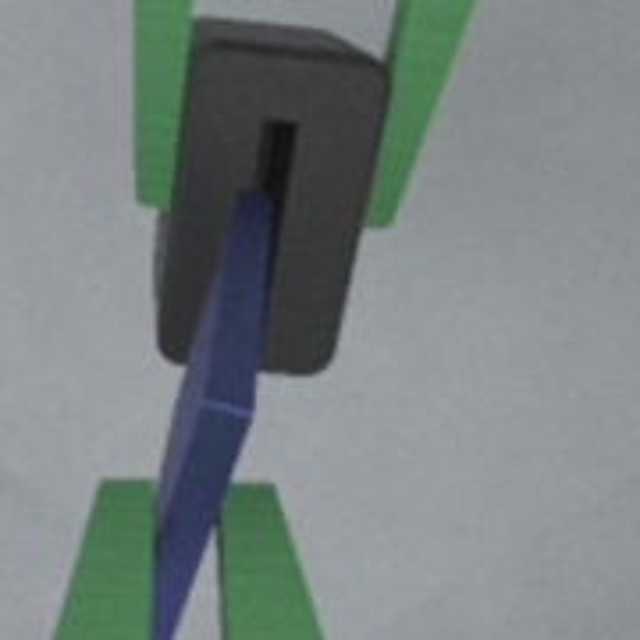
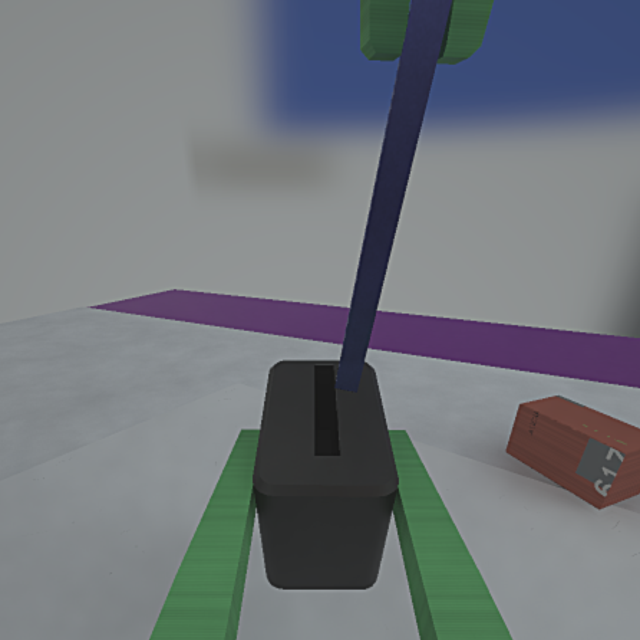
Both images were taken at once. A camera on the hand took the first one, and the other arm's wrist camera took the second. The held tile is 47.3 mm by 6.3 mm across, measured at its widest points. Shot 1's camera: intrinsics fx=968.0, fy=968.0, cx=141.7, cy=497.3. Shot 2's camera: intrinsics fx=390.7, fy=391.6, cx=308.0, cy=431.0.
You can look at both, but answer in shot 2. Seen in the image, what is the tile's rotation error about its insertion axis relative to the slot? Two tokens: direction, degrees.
clockwise 8
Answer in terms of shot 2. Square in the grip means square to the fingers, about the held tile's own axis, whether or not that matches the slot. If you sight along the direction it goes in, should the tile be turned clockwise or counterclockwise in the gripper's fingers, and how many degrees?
Counterclockwise, 13 degrees
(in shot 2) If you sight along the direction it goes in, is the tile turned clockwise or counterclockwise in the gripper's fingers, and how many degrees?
Clockwise, 13 degrees
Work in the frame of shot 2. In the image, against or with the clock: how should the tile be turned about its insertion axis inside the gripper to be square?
against the clock
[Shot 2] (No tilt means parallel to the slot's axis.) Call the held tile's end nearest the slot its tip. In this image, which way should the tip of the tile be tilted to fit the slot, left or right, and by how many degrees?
Right, 7 degrees
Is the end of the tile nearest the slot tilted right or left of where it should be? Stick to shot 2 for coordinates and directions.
left
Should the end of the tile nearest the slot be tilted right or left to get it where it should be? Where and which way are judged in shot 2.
right
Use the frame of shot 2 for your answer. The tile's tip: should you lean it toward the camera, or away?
away
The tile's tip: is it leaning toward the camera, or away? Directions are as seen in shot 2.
toward
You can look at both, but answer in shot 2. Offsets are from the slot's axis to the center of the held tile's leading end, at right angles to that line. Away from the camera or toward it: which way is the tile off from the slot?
away
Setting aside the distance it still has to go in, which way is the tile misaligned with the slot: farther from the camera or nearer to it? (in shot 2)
Farther
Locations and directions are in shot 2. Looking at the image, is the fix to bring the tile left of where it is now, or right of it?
The fix is to bring it left.
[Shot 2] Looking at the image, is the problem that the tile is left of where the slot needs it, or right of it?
It's right of it.
